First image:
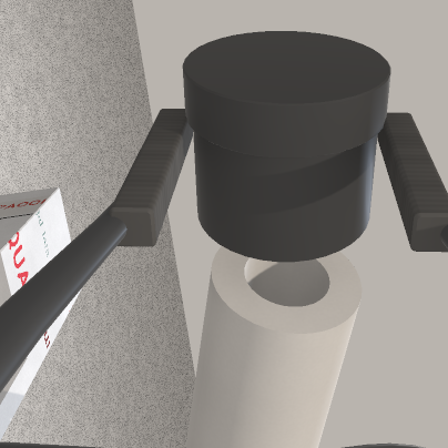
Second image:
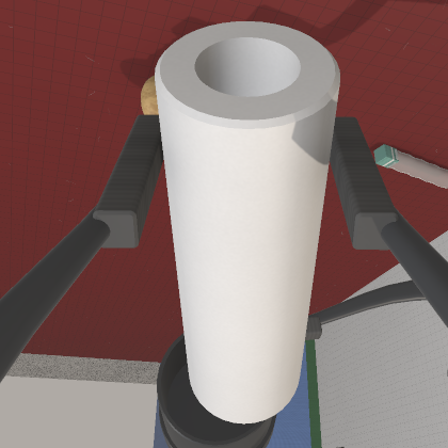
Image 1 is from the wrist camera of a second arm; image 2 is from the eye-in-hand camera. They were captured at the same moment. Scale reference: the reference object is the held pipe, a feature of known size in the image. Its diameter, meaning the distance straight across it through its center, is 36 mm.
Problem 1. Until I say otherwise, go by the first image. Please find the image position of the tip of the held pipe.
(287,275)
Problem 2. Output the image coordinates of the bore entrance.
(283,207)
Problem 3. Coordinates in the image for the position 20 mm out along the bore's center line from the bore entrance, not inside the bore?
(282,273)
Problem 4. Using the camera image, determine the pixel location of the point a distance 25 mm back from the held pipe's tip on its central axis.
(270,351)
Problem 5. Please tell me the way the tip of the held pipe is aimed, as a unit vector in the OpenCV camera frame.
[0.16, -0.89, -0.43]
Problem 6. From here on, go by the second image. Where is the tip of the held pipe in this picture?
(244,366)
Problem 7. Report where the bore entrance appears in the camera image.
(217,379)
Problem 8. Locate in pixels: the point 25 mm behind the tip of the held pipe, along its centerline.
(245,323)
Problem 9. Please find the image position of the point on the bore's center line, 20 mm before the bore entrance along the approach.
(216,357)
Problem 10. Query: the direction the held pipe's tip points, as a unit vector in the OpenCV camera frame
[-0.02, 0.77, 0.64]
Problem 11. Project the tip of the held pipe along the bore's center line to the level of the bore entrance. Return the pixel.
(243,379)
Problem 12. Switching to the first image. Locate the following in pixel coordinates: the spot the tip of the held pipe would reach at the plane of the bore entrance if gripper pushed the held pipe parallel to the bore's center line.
(288,229)
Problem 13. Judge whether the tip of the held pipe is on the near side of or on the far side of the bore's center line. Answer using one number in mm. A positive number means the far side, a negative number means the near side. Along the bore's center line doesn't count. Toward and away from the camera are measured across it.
-9
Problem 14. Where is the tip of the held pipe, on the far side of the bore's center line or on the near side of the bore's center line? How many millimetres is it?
9 mm to the near side
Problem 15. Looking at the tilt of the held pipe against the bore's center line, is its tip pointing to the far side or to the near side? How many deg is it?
0 degrees
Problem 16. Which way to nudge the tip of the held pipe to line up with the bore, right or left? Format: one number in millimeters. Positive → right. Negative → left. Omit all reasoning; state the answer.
-1
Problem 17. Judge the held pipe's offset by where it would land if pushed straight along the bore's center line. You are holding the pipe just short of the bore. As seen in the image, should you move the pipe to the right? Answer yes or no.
No
